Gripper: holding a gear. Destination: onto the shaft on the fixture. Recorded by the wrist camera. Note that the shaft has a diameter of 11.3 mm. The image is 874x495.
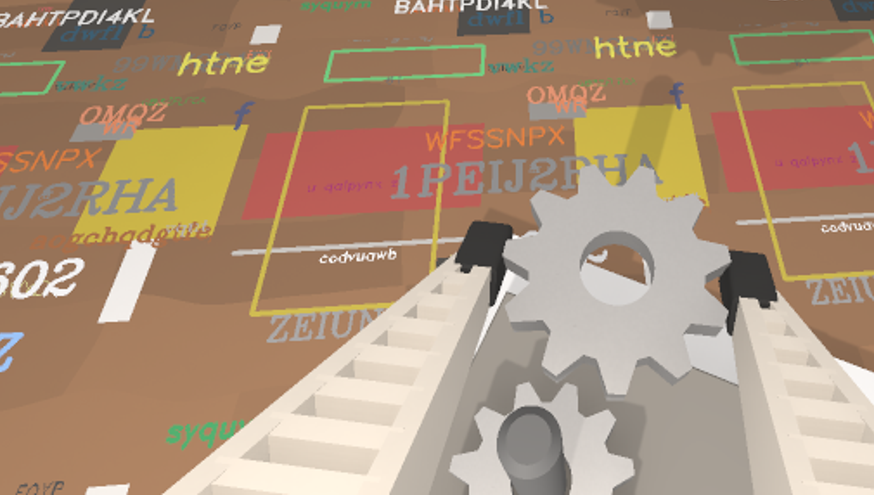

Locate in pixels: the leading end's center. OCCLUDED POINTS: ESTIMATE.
(615,279)
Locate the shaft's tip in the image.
(528,439)
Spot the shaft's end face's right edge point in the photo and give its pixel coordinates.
(551,438)
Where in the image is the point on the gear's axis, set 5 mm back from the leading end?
(616,271)
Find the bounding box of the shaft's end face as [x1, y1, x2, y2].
[506, 414, 551, 465]
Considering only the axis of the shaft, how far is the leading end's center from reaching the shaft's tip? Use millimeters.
Unclear from nearly end-on: roughly 0 to 8 mm. A look from the side would settle it.
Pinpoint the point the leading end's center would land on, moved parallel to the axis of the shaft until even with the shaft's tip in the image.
(614,285)
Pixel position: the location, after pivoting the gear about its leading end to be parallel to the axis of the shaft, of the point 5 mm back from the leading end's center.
(616,268)
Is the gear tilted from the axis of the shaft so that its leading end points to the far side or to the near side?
far side
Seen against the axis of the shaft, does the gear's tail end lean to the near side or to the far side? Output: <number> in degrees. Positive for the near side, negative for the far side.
5
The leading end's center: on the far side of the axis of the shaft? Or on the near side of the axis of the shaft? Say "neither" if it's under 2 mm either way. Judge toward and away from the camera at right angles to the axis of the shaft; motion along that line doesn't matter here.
far side
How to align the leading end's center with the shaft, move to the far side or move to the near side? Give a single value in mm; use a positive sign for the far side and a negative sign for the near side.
-26.3
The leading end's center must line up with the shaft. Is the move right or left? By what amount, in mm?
16.3 mm left
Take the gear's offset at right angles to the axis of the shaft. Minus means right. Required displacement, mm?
16.3 mm
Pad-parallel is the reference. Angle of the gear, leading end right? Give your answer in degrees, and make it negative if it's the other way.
0
